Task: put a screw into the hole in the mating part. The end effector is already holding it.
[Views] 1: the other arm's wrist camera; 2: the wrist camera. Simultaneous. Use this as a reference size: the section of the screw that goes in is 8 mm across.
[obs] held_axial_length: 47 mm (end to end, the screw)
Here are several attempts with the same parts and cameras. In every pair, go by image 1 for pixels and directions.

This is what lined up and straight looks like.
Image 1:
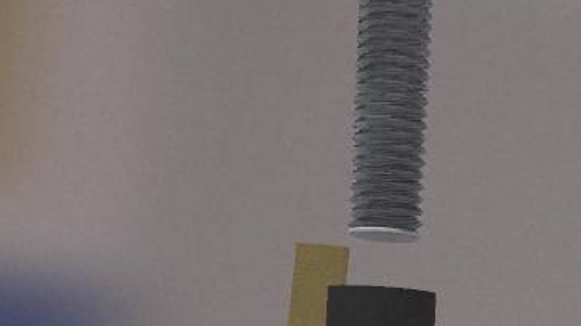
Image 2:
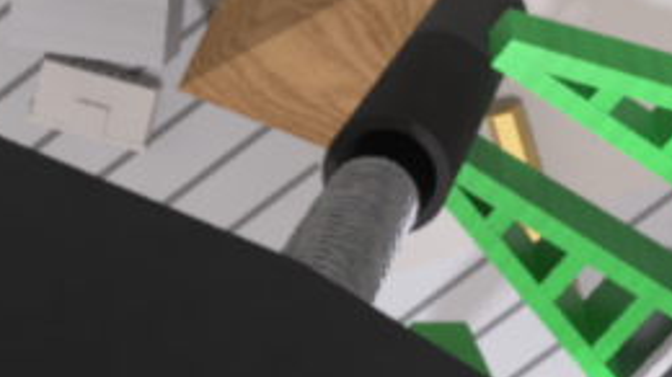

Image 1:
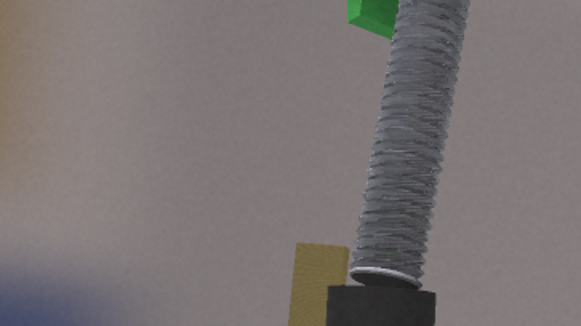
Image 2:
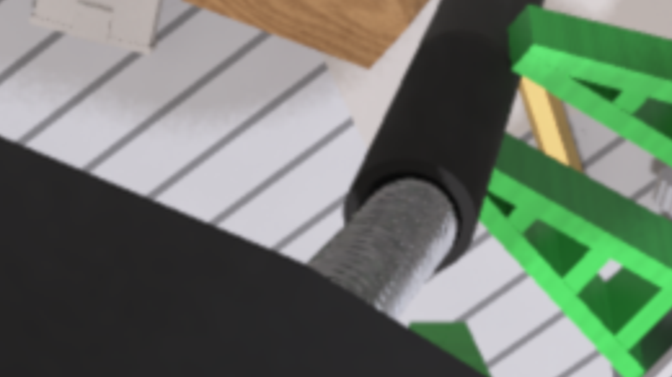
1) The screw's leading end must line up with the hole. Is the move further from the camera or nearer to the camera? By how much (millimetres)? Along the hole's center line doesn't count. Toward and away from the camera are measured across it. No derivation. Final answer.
0 mm

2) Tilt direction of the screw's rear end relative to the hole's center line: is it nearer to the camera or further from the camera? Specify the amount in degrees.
8° further

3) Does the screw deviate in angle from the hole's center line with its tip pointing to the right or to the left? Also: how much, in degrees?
7° left

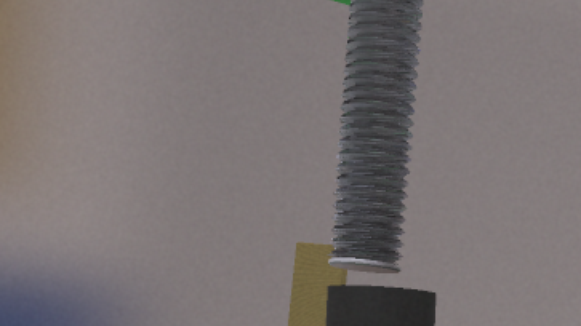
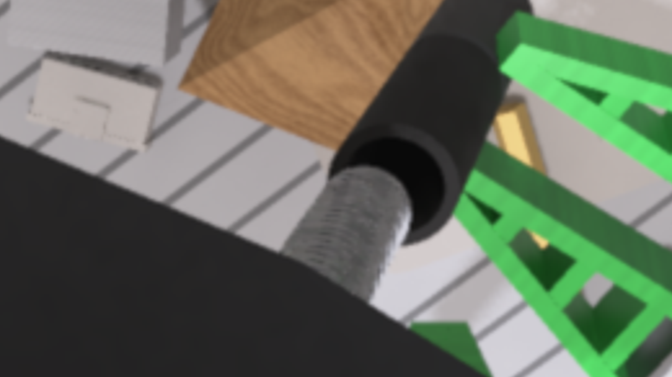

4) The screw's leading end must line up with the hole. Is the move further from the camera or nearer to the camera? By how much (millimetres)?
1 mm nearer

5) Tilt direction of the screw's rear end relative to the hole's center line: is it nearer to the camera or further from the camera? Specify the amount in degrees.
0°

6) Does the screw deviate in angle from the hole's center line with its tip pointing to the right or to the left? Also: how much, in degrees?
2° left

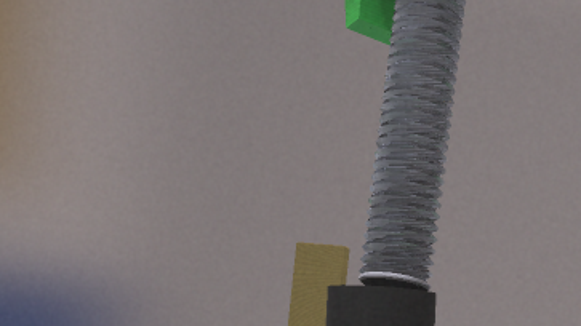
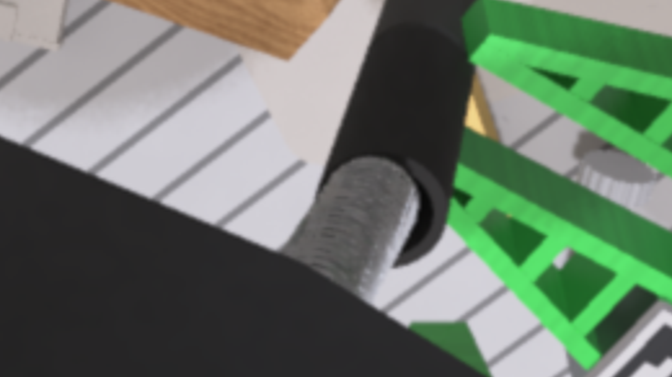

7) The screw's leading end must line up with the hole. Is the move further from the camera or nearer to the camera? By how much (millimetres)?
1 mm nearer

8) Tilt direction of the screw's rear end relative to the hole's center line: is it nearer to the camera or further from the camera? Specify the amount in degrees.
6° further

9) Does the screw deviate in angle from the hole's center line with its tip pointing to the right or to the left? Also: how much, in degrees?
4° left

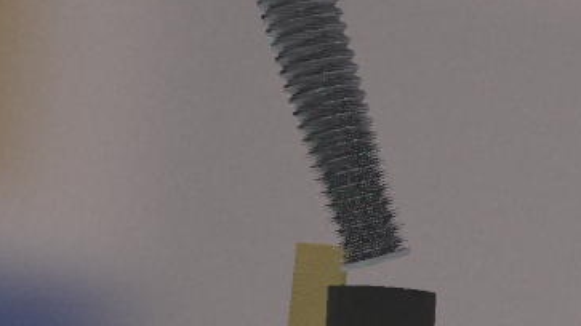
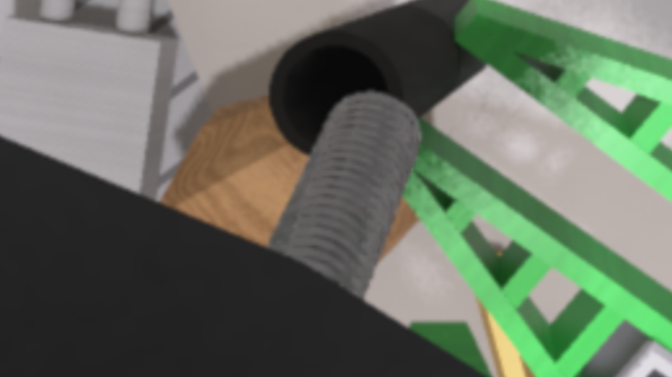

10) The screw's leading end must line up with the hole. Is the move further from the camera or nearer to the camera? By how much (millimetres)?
5 mm further

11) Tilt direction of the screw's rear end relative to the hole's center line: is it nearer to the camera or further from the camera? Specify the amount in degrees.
8° nearer

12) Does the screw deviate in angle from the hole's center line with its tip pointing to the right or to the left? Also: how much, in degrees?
19° right
